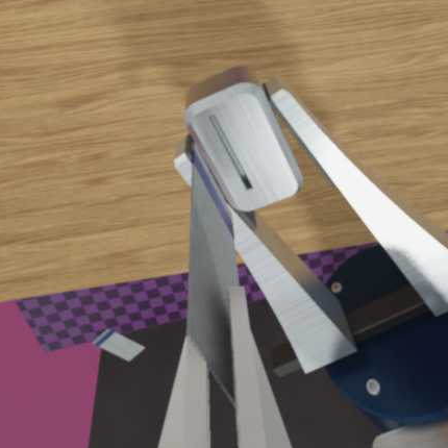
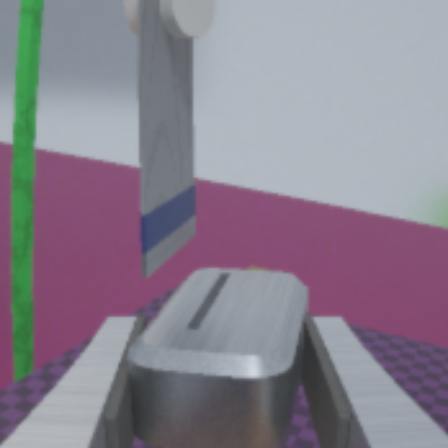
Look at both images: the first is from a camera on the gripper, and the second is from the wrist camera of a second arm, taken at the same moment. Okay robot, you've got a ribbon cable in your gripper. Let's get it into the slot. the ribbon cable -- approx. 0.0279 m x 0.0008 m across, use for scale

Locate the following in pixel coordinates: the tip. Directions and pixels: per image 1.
(212, 180)

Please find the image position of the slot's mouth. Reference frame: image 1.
(231, 154)

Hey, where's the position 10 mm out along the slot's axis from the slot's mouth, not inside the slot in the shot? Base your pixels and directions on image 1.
(234, 174)

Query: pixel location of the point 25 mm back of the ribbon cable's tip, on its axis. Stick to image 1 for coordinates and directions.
(216, 248)

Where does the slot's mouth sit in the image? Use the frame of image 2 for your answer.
(210, 297)

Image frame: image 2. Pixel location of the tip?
(171, 253)

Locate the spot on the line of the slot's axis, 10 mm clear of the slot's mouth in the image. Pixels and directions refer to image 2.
(209, 243)

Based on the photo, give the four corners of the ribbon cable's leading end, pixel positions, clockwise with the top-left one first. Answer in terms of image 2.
(143, 276), (191, 234), (195, 235), (147, 277)

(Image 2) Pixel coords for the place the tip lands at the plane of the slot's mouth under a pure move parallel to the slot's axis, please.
(172, 295)

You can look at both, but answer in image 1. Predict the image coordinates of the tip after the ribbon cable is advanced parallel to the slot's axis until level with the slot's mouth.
(212, 163)

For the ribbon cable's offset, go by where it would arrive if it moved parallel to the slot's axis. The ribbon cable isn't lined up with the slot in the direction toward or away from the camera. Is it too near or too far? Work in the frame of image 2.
Too far

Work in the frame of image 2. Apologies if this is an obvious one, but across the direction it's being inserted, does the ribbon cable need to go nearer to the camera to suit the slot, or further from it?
nearer

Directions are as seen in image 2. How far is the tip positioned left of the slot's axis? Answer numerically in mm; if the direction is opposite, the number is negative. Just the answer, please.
+6.6

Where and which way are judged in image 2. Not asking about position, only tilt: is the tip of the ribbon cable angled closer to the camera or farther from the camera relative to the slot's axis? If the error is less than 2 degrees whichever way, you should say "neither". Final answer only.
neither

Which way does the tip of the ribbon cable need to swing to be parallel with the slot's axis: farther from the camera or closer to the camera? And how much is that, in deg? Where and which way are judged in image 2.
0 degrees

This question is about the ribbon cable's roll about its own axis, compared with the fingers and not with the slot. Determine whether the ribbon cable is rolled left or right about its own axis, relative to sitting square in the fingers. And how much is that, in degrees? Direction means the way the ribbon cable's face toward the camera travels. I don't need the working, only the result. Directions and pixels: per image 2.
21 degrees right

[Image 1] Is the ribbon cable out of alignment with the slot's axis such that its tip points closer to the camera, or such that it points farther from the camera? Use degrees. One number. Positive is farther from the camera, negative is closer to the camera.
0
